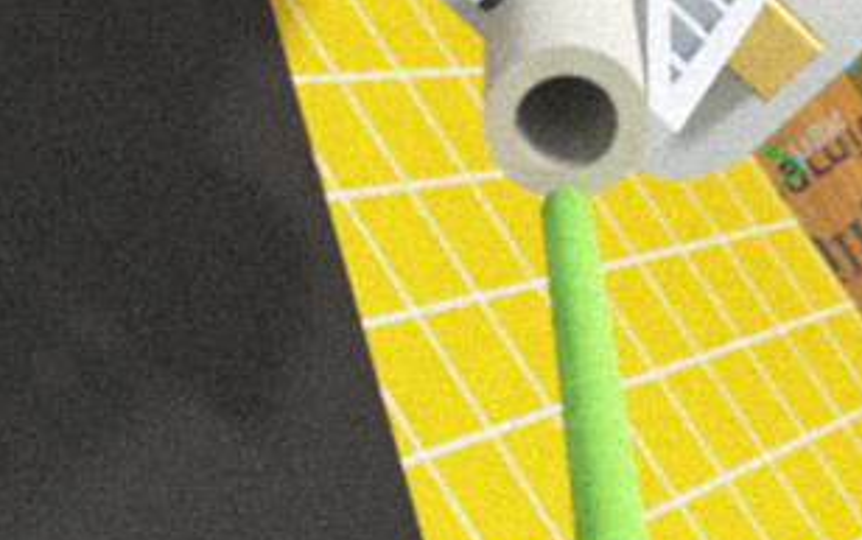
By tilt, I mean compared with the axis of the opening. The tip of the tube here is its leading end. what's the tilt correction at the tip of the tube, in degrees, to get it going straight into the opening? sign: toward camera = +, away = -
+8°
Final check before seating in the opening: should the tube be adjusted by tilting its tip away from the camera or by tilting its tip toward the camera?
It should be adjusted by tilting its tip 8° toward the camera.
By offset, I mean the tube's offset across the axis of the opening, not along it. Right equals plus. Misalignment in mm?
-1 mm
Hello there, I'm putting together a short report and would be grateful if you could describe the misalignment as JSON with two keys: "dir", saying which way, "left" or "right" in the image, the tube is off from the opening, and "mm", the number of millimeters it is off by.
{"dir": "left", "mm": 1}
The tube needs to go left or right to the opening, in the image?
Right
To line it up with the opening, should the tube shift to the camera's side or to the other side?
the camera's side
